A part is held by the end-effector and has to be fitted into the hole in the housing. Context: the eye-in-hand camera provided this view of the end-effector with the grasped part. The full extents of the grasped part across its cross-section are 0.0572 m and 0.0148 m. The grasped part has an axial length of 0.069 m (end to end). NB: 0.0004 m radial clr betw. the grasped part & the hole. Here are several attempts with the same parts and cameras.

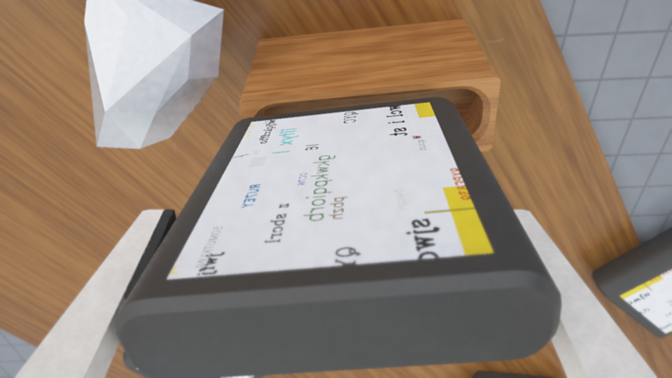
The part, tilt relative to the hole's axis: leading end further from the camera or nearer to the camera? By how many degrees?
further, 11°

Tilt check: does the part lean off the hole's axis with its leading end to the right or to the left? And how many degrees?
right, 1°

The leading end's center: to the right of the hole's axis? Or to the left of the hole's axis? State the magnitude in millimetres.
left, 6.9 mm

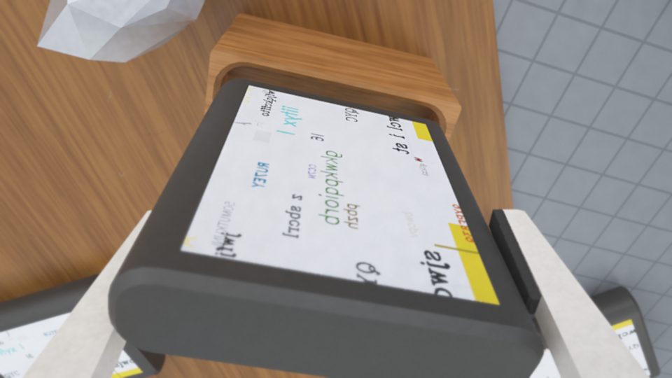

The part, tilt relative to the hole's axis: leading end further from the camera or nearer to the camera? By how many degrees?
0°

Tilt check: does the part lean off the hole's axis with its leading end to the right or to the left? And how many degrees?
0°

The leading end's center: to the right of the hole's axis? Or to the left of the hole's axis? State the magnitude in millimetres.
right, 0.1 mm

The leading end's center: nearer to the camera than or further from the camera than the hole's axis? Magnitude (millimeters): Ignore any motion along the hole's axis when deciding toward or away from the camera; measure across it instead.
further, 0.2 mm

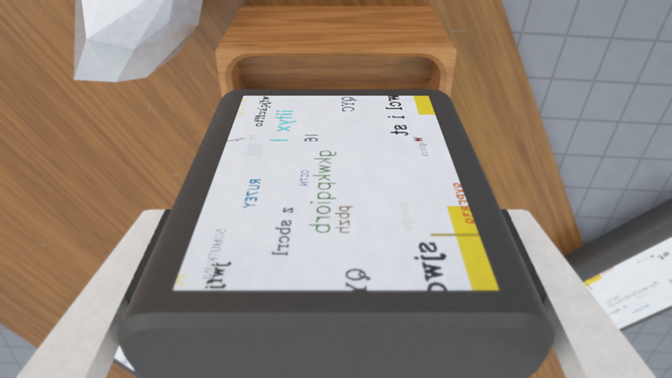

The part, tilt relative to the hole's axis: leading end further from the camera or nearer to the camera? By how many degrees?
0°

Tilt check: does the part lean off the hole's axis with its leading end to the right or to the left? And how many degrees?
0°

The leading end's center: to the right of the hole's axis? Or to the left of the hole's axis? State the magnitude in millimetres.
0.0 mm

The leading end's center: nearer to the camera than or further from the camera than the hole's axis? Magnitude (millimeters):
0.0 mm

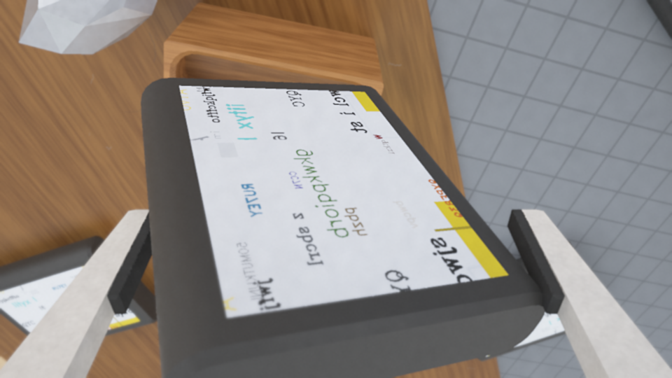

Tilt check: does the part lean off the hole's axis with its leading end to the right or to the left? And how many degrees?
left, 20°

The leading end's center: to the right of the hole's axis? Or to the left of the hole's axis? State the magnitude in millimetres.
0.0 mm

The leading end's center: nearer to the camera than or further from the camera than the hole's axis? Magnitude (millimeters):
nearer, 10.8 mm

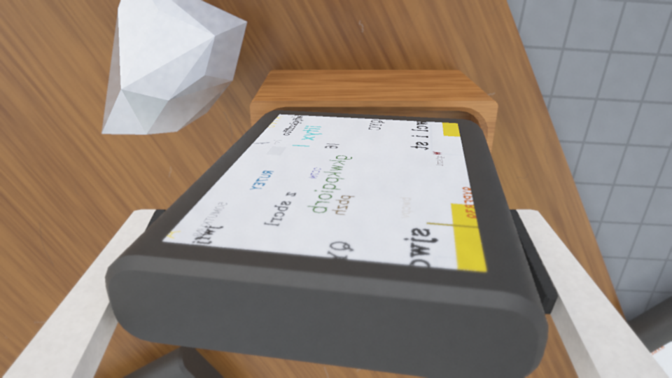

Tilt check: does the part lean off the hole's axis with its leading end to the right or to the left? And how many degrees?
right, 9°

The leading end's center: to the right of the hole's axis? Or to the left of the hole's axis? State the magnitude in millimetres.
left, 1.3 mm

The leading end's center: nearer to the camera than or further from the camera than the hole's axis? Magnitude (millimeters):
nearer, 2.3 mm

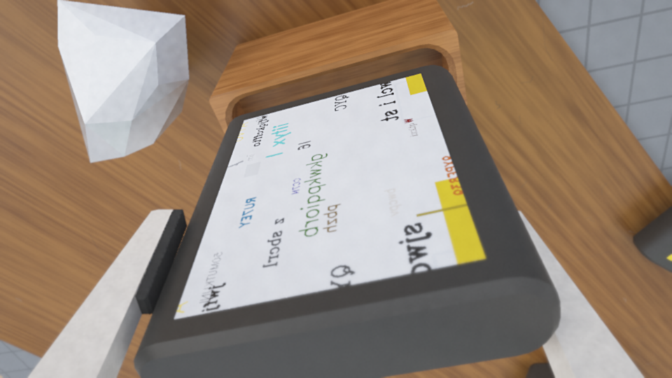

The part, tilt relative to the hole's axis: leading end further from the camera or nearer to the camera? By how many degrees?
0°

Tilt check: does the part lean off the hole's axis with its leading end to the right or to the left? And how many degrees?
0°

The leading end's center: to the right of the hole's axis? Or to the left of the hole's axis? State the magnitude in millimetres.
right, 0.1 mm

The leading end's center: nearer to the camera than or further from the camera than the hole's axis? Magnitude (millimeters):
further, 0.1 mm

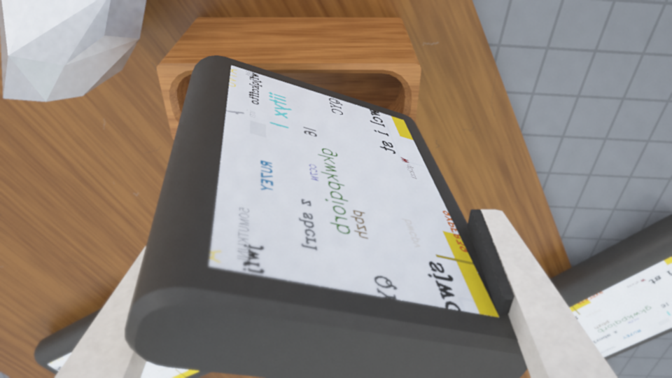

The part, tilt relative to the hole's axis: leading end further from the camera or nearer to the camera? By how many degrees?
nearer, 1°

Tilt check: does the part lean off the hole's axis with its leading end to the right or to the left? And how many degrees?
left, 8°

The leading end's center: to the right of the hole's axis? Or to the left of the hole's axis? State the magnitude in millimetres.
right, 4.8 mm

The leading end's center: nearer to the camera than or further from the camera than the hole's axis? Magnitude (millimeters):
nearer, 1.2 mm

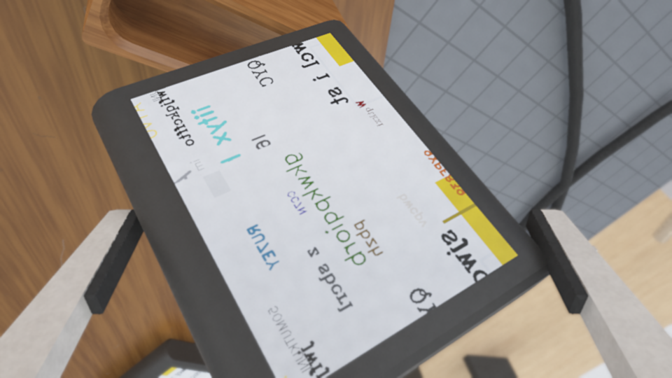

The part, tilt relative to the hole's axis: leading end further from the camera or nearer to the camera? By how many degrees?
nearer, 14°

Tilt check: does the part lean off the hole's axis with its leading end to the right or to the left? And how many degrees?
left, 16°

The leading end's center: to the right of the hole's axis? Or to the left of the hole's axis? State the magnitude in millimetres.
left, 3.8 mm

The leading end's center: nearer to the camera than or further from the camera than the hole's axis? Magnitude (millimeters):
nearer, 2.4 mm
